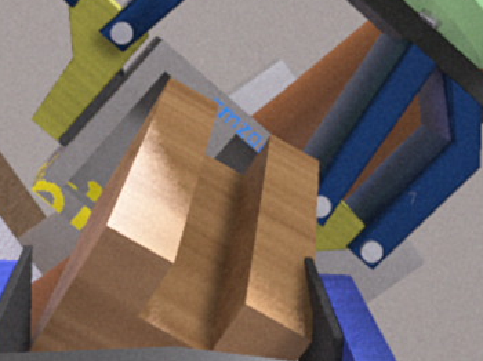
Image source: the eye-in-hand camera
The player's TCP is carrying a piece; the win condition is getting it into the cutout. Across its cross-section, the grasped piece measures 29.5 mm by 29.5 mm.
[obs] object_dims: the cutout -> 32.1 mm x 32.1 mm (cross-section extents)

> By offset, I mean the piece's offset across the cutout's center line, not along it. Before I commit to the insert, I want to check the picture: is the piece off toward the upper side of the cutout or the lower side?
It's off toward the upper side in the picture.

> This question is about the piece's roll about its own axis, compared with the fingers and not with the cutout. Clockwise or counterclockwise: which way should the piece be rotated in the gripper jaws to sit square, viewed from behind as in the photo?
Counterclockwise

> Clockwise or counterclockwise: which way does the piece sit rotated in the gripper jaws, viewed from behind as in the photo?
Clockwise

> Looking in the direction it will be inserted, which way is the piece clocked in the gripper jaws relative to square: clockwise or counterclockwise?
Clockwise

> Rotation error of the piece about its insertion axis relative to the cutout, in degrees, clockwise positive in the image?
-12.1

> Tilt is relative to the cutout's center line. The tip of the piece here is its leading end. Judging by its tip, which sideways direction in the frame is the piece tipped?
Right

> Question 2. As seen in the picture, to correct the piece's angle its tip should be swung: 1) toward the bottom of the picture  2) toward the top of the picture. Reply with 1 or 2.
1

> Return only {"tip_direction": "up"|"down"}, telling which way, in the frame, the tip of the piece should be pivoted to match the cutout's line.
{"tip_direction": "down"}

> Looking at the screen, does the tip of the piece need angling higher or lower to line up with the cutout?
Lower

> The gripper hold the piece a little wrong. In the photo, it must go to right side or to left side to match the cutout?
Left side

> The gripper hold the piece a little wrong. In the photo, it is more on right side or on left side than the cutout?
Right side
